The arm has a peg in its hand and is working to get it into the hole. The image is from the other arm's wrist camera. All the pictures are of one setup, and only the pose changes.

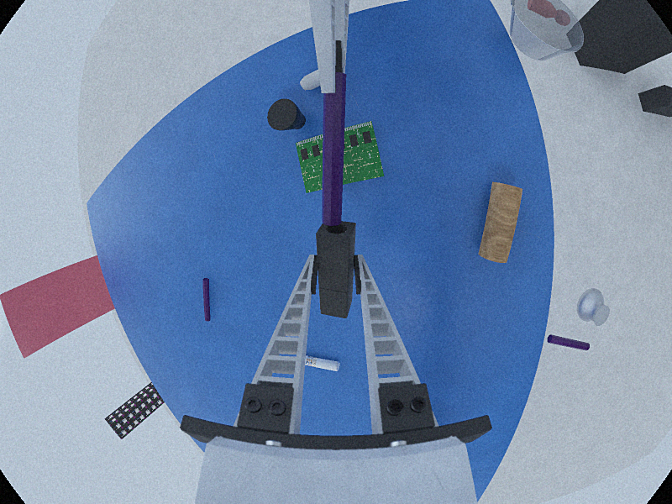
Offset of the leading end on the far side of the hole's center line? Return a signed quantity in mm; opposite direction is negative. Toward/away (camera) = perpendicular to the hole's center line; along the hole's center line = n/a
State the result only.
6.1
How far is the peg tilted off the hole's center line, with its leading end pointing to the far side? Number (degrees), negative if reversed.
-5
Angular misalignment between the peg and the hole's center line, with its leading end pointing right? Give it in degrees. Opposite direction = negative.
-2

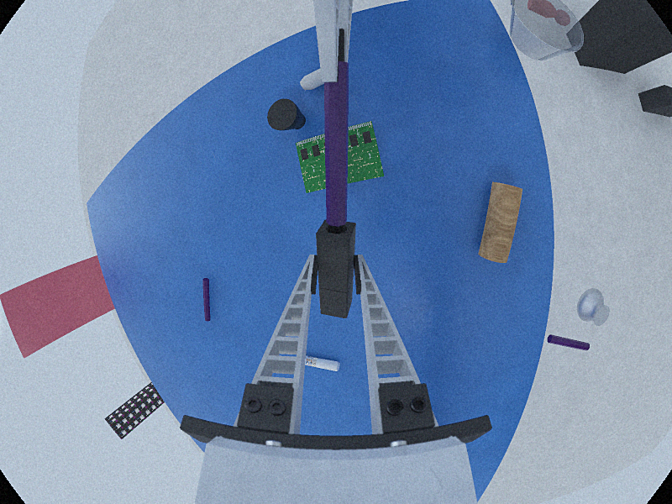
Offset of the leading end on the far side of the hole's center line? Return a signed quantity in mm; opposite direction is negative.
0.0
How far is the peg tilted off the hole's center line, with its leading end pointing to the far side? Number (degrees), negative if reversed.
0
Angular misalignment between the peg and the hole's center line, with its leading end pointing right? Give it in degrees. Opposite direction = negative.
0

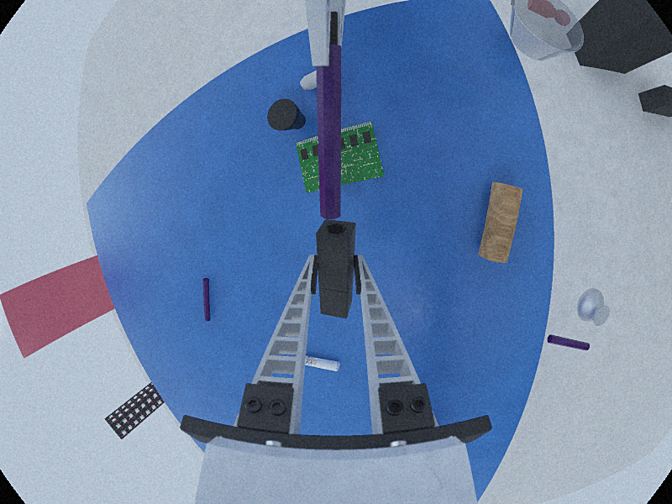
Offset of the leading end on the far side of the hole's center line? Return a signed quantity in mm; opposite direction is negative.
-4.6
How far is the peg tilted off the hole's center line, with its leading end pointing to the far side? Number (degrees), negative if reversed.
2
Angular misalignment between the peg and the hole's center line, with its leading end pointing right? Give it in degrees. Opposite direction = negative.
0

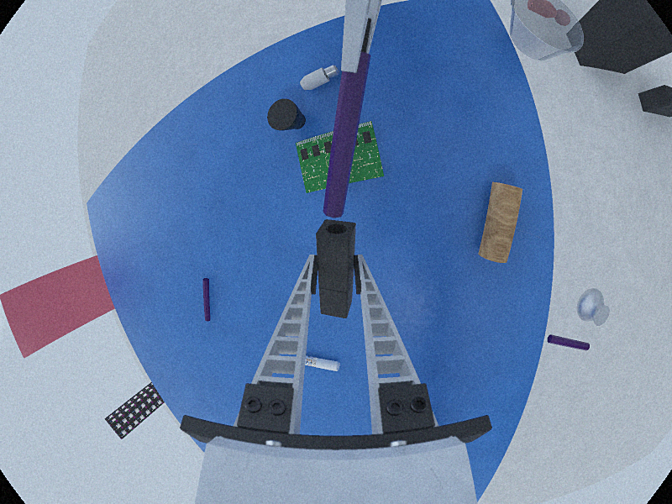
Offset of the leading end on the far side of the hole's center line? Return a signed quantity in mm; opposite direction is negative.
0.5
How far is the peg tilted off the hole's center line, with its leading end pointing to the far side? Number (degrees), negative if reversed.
4
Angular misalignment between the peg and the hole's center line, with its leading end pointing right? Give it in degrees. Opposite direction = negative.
-8

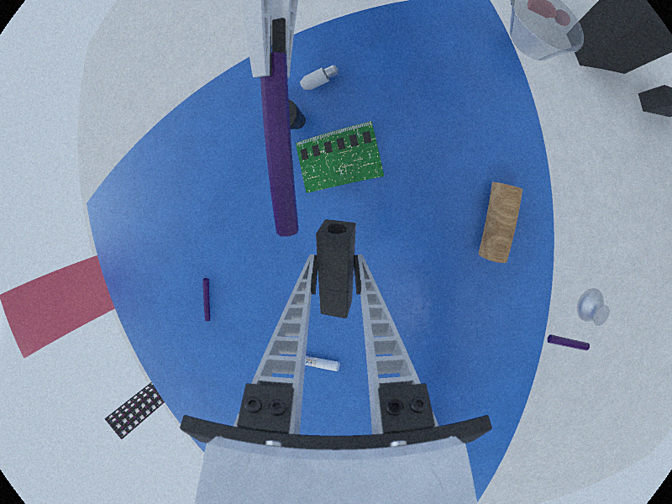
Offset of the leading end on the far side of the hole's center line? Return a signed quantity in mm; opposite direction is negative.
-13.5
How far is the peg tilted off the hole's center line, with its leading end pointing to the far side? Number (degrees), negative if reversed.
-3
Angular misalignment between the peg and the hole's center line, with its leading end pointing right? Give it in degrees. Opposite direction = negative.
1

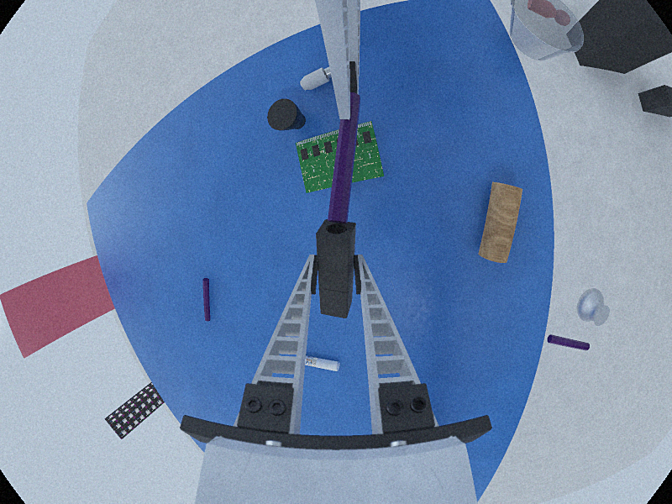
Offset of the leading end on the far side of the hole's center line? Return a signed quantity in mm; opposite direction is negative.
1.9
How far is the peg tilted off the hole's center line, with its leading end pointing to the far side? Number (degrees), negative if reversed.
-34
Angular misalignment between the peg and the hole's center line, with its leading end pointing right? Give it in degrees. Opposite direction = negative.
-7

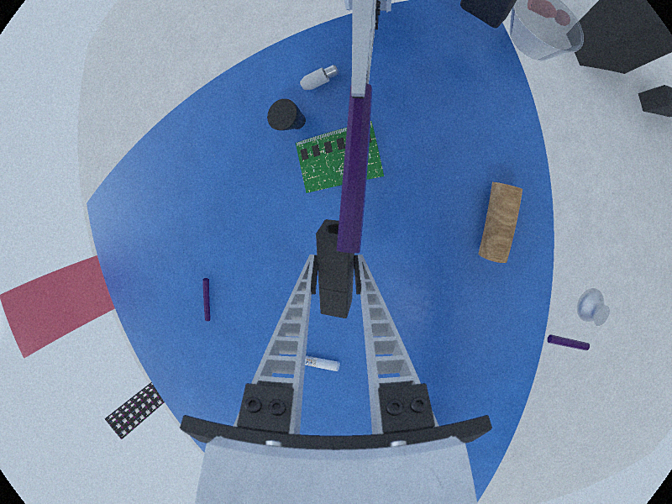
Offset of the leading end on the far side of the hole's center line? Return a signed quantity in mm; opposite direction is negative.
-25.8
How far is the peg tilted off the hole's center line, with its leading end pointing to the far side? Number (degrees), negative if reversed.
-27
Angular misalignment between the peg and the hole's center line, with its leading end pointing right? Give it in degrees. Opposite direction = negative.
-4

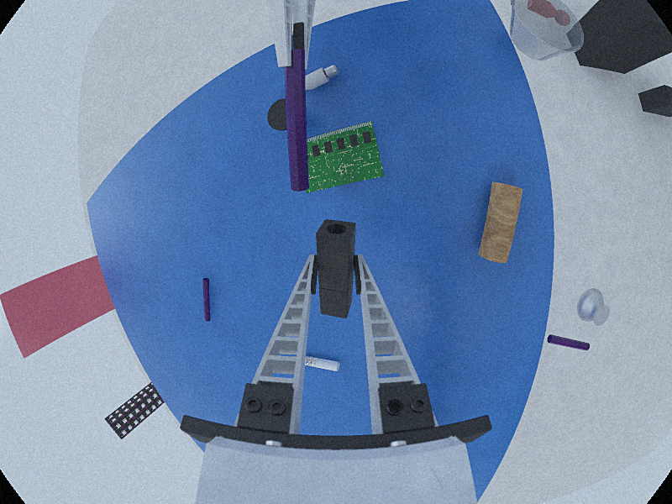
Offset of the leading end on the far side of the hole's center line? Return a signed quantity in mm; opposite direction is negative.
23.4
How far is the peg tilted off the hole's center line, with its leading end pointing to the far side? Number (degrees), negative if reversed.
0
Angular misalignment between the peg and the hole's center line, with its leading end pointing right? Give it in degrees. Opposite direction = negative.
0
